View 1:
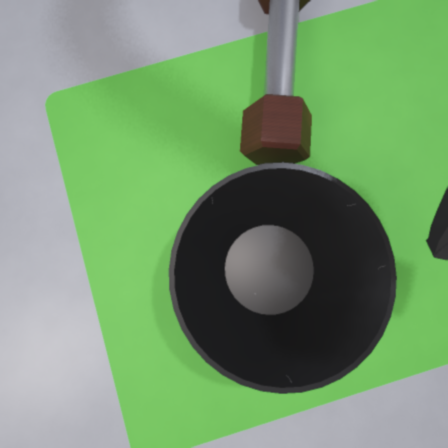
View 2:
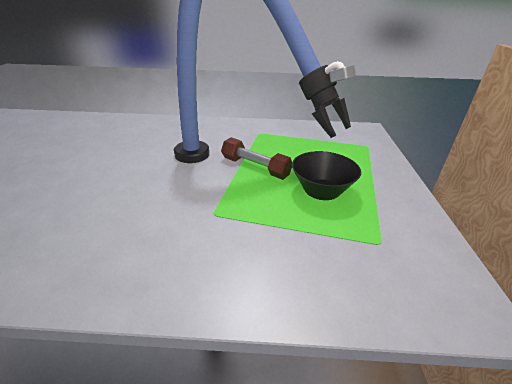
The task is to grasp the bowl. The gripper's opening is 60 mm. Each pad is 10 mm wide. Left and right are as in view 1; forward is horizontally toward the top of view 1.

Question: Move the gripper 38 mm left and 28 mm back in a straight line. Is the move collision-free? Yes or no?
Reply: Yes
